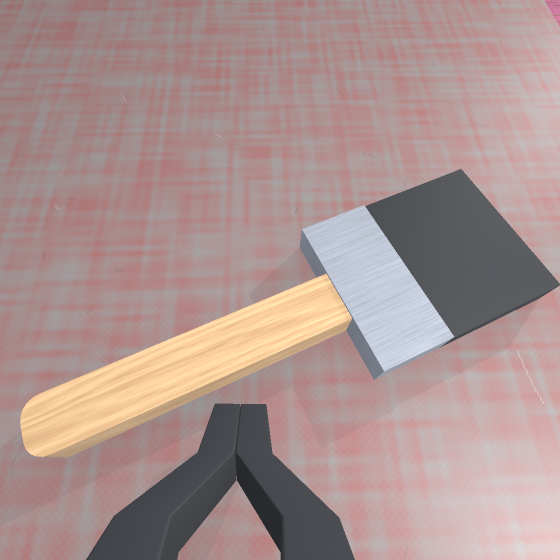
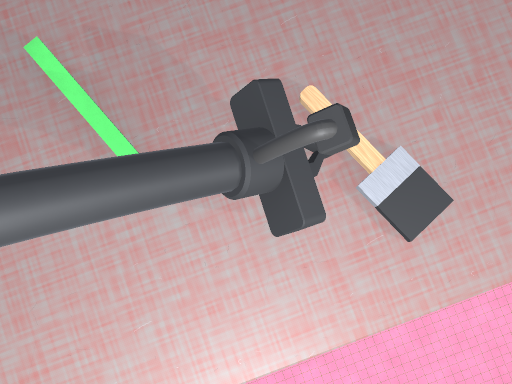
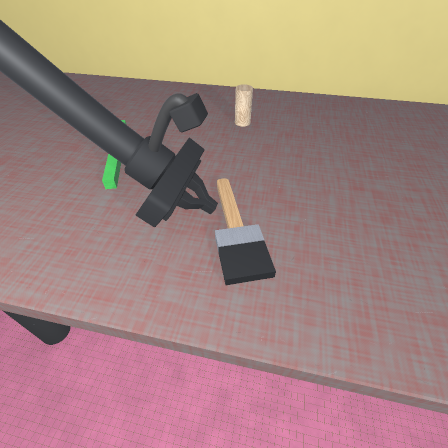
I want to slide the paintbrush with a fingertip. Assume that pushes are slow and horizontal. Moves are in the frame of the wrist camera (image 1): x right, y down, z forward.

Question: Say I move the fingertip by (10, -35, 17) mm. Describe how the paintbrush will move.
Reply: It slides, and turns clockwise by about 20° (seen from above).

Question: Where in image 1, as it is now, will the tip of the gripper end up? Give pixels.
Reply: (276, 298)

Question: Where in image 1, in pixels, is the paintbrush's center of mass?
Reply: (348, 296)

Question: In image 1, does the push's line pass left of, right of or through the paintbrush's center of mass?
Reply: Left of it
